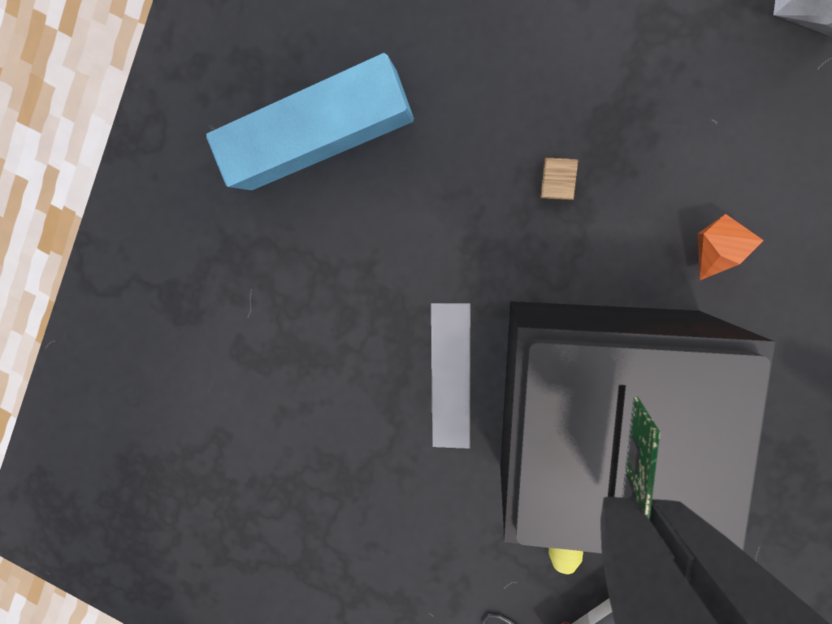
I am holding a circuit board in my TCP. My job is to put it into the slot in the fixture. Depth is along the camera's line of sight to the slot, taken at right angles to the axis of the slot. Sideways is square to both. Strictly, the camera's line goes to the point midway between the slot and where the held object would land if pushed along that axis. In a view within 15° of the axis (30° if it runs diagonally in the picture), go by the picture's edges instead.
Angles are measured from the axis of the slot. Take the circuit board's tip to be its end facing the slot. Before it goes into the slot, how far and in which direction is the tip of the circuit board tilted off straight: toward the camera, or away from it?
7° away from the camera
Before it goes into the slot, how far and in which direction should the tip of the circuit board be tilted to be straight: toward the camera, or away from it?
7° toward the camera
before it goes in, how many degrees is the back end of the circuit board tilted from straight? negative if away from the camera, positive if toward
+7°
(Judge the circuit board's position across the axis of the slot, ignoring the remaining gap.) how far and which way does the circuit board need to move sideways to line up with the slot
0.7 mm left
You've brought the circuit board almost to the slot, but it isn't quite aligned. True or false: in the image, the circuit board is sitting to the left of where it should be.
False
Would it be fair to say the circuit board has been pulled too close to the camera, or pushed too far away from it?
pulled
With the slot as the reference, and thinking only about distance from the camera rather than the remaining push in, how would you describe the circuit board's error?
Closer to the camera than the target
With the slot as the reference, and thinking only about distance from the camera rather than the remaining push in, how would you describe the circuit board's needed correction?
Further from the camera
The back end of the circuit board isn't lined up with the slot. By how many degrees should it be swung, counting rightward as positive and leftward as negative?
+4°
